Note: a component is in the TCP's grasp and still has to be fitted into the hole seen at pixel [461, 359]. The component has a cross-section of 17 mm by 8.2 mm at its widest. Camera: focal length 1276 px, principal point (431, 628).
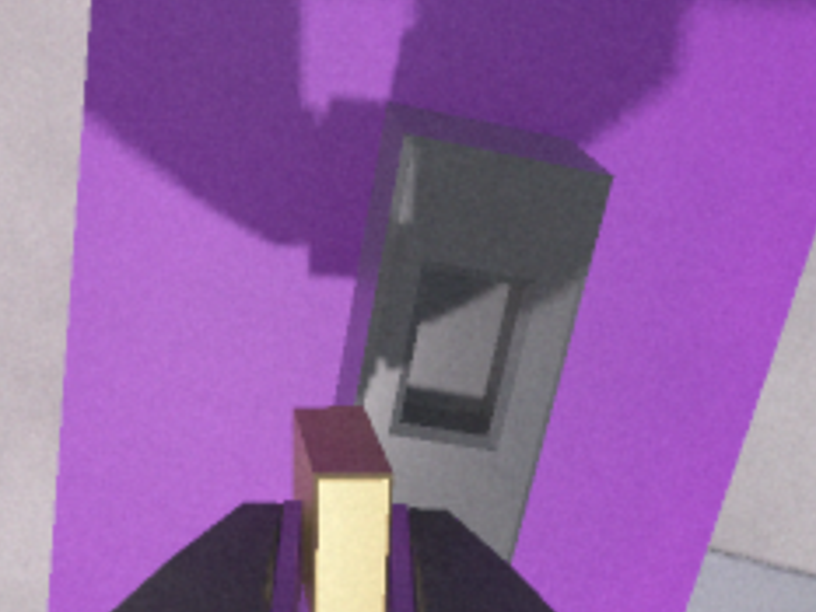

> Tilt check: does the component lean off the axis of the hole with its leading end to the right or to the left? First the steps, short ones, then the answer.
Leading end at (326, 473)
20 mm back along its center line: (349, 543)
If it were straight, that would be at (333, 547)
The difference has a component of 16.3 px to the right
At about 9.44 px/mm, that's 16.3 / 9.44 = 1.7 mm
Its back end leans asin(1.7 / 20) = 5° that way, so its leading end points to the left
So: left

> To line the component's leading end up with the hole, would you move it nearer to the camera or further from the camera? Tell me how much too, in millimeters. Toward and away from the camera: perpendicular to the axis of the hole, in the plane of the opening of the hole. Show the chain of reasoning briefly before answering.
Leading end at (326, 473), hole at (461, 359)
Gap along the axis ≈ 26.2 mm
Pushed straight in, it lands at (320, 398)
Its miss has a component of 4.2 px further from the camera
Scale that way ≈ 7.02 px/mm
Offset = 4.2 / 7.02 = 0.6 mm
So: nearer, 0.6 mm

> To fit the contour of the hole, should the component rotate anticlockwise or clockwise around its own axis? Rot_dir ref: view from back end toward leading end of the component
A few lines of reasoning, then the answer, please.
Across its leading end, its midline runs from (296, 474) to (356, 473)
Matched to the hole, that would run from (297, 470) to (356, 477)
So it's rolled about 8° anticlockwise
So: clockwise

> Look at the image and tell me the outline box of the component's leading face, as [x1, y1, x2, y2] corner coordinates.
[296, 409, 358, 535]

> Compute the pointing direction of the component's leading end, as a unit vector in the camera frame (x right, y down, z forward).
[-0.19, -0.47, 0.86]

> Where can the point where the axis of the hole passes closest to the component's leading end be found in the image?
(489, 429)
